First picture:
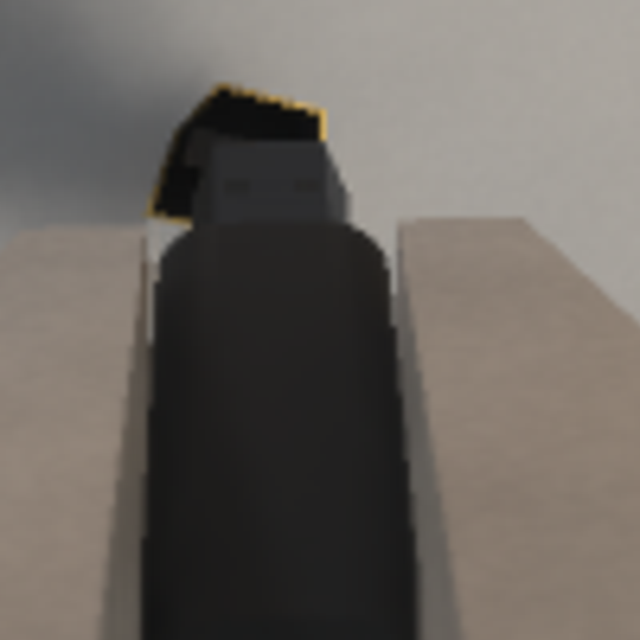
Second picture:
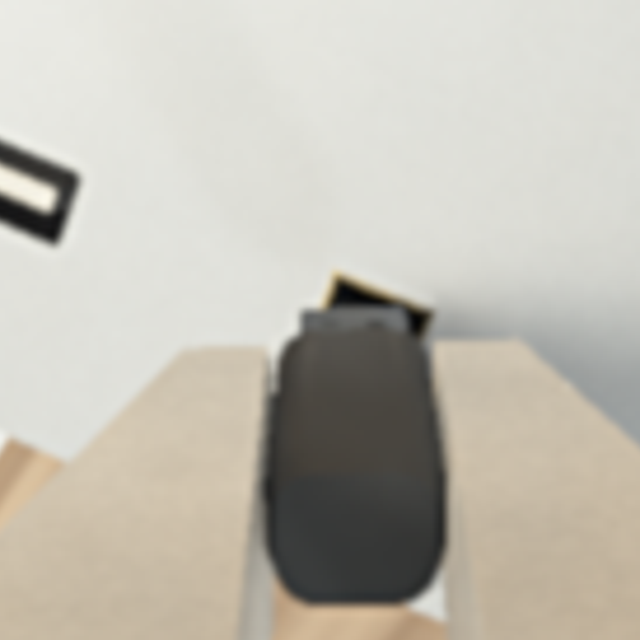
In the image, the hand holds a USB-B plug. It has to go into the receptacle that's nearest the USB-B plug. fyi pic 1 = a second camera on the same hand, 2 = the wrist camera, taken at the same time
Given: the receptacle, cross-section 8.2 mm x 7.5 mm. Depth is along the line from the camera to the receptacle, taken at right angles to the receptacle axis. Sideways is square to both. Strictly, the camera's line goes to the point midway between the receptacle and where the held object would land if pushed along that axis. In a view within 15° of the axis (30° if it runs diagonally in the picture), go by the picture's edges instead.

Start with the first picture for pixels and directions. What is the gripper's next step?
Swing the USB-B plug's rear end 11 degrees to the right and 6 degrees away from the viewer, pivoting on its tip. Turn it 21 degrees clockwise, as seen from its rear end. Then slide it straight in.
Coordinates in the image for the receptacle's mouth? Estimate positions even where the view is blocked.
[246, 165]
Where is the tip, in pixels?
[270, 205]
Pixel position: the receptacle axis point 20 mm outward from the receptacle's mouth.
[337, 331]
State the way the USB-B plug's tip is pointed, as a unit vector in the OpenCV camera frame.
[-0.03, -0.24, 0.97]
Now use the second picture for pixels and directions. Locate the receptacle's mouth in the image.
[368, 335]
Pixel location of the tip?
[352, 352]
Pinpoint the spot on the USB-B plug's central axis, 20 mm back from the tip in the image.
[354, 420]
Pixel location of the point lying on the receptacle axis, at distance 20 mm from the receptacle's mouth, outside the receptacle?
[311, 398]
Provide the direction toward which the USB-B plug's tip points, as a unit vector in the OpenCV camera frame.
[-0.03, -0.05, 1.00]
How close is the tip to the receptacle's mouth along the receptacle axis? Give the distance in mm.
5 mm
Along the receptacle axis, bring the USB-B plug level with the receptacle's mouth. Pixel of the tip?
[367, 336]
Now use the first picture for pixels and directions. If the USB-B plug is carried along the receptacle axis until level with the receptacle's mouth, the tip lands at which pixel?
[247, 163]
